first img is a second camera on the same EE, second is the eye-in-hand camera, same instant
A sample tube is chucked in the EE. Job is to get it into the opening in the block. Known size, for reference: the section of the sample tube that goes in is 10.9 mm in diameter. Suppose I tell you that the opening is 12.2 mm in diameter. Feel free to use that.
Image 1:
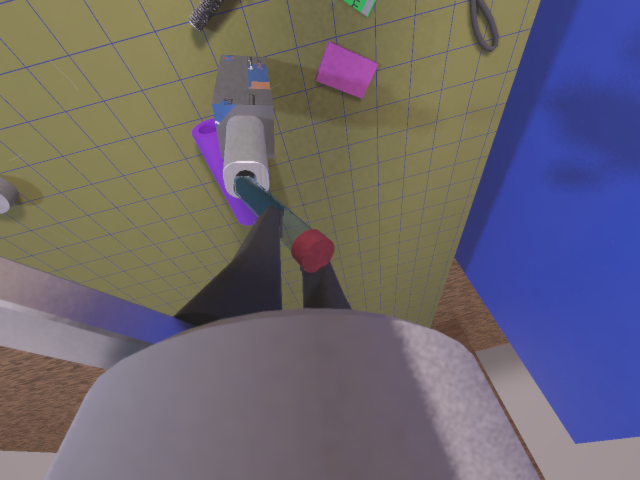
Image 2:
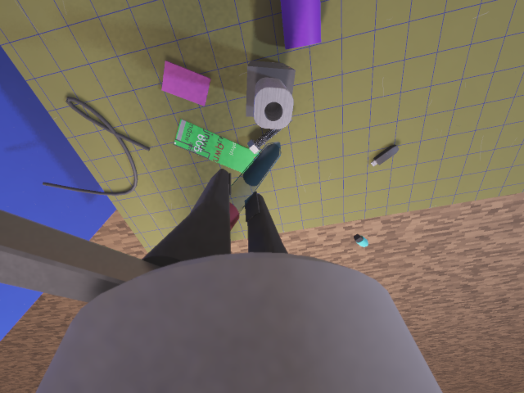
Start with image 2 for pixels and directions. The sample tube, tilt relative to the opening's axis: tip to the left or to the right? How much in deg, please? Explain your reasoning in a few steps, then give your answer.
Tip at [278, 143]
50 mm back along its center line: [239, 193]
If it were straight, that would be at [287, 184]
The difference has a component of 49.8 px to the left
At about 2.22 px/mm, that's 49.8 / 2.22 = 22.4 mm
Its rear end leans asin(22.4 / 50) = 27° that way, so its tip points to the right
So: 27° right
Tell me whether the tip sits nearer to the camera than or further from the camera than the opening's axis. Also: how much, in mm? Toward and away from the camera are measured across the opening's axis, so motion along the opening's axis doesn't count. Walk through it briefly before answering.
Image 2: tip at [278, 143], opening at [273, 111]
Image 1: tip at [236, 179], opening at [246, 179]
Let g be the gap along the axis, d the offset away from image 2's camera, and s the offset to the right in image 2
s ≈ -1.6 mm
In image 2 it looks 18.6 mm out along the axis: 0.23 g + 0.97 d + 0.02 s = 18.6
In image 1 it looks 0.3 mm out along the axis: 0.58 g - 0.75 d + 0.33 s = 0.3
Solving: g = 20.1 mm, d = 14.4 mm
So: 14.4 mm further
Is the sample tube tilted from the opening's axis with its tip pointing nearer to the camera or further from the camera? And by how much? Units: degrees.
2° nearer
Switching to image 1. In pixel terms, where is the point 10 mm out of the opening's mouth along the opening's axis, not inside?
[246, 189]
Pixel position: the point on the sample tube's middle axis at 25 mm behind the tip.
[259, 200]
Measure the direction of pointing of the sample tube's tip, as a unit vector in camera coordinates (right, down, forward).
[-0.58, -0.51, 0.63]
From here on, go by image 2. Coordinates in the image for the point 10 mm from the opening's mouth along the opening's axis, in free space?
[274, 115]
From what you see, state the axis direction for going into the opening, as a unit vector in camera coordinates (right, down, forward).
[-0.02, -0.55, 0.84]
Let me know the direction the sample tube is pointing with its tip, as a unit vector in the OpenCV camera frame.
[0.41, -0.62, 0.67]
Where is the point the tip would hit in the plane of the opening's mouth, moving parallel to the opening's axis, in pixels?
[276, 133]
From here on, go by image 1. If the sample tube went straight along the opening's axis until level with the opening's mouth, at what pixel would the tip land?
[237, 157]
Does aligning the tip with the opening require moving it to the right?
yes
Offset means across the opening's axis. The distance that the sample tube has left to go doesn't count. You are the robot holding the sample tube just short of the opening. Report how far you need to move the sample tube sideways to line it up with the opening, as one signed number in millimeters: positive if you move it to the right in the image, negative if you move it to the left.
+4.8 mm
